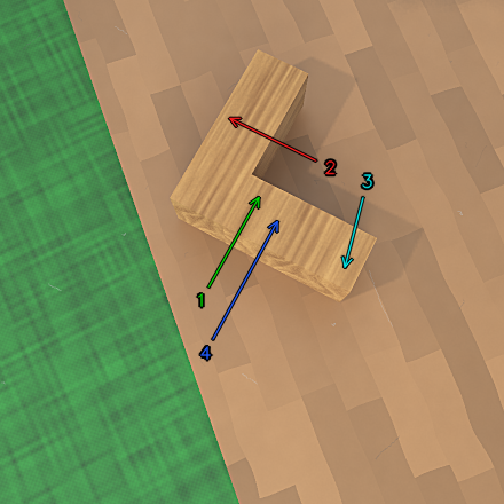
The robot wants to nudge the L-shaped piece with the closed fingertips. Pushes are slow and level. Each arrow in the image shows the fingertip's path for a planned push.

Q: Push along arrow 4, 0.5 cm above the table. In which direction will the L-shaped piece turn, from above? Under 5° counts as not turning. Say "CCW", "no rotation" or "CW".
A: CCW
